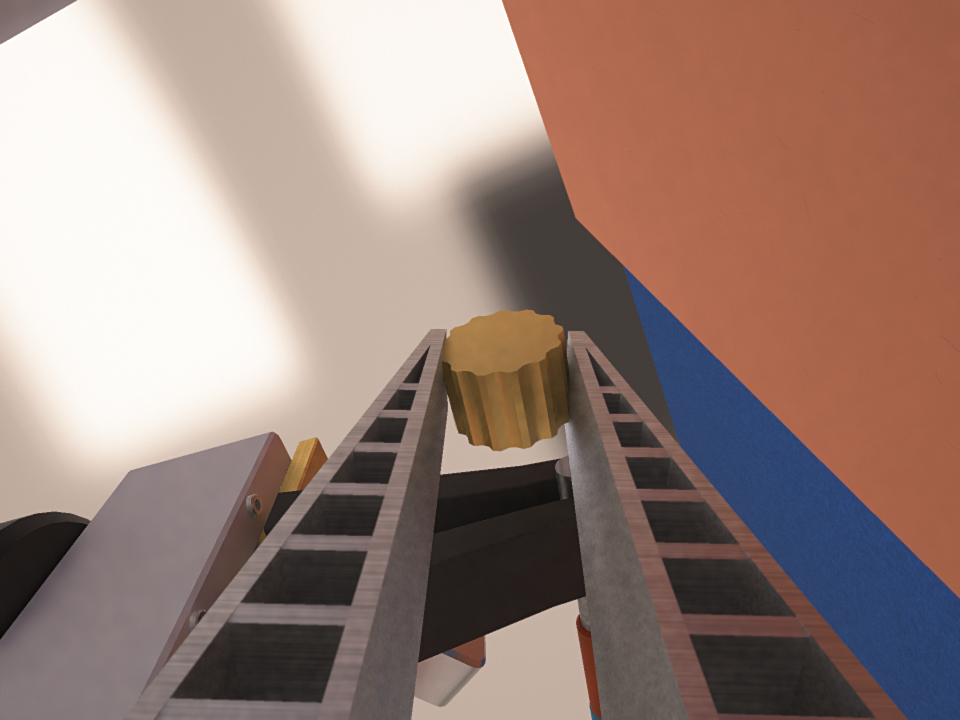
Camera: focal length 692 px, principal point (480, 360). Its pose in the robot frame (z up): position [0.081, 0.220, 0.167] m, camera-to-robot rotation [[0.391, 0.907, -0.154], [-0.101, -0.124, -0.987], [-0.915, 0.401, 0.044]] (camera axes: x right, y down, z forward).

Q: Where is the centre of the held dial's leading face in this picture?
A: (514, 412)
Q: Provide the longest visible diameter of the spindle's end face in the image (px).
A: 37 px
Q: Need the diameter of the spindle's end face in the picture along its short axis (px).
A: 22 px
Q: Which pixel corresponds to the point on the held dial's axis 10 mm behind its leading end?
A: (505, 366)
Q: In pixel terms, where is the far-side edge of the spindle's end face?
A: (570, 455)
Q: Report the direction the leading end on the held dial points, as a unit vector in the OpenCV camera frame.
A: [0.18, 0.84, 0.51]
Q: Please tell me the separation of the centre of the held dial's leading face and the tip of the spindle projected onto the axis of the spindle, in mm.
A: 12.8 mm
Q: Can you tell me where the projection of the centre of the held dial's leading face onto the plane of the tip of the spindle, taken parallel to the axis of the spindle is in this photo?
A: (525, 469)
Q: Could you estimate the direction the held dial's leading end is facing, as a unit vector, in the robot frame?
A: [0.76, -0.62, 0.19]
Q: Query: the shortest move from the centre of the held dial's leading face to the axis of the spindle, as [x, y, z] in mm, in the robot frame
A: [2.8, 0.9, -8.7]
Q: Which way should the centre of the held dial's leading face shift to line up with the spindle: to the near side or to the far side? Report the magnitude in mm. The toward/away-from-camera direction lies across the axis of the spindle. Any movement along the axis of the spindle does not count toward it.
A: near side, 1.2 mm
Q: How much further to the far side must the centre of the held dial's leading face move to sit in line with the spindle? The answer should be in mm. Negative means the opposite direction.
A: -1.2
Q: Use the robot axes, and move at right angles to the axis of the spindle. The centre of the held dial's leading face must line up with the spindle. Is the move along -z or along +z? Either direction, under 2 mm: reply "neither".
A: -z
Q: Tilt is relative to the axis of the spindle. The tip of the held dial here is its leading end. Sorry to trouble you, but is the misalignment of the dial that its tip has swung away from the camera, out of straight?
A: Yes
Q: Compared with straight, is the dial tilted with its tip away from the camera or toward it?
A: It's tilted with its tip away from the camera.
